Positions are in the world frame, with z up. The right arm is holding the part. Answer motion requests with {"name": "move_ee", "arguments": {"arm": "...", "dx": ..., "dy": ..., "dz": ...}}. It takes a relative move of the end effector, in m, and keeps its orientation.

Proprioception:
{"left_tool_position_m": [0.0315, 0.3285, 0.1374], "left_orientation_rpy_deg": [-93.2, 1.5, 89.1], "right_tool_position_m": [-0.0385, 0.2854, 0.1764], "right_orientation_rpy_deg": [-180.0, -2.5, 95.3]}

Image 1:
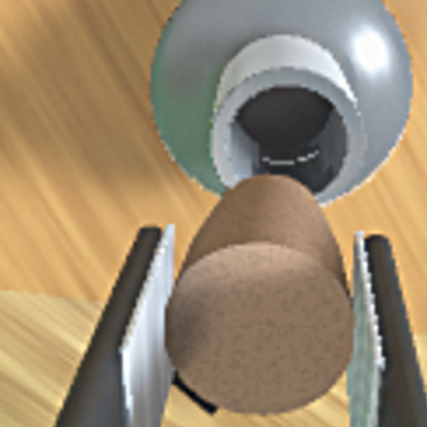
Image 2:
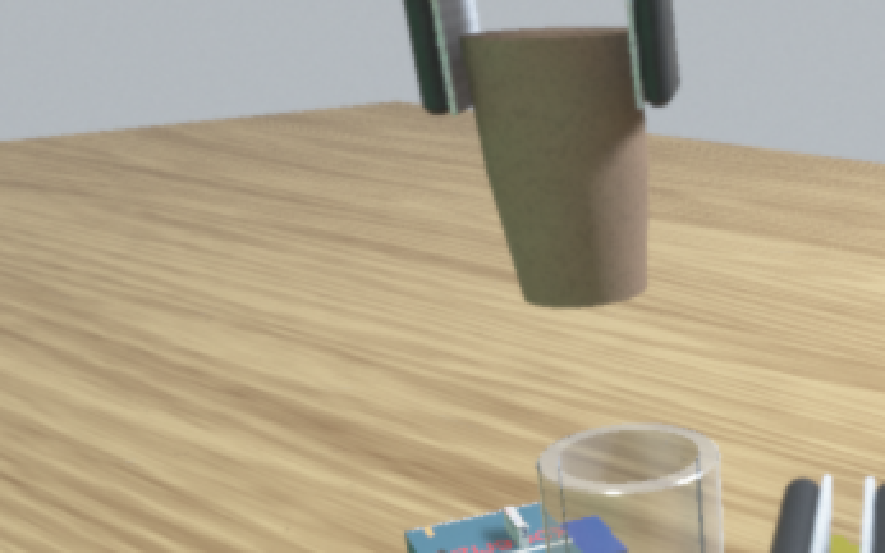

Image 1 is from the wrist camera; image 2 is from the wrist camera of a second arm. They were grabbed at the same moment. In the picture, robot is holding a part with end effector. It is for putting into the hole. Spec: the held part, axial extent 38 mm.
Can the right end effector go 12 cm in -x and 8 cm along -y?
{"name": "move_ee", "arguments": {"arm": "right", "dx": -0.1200, "dy": -0.0800, "dz": 0.0000}}
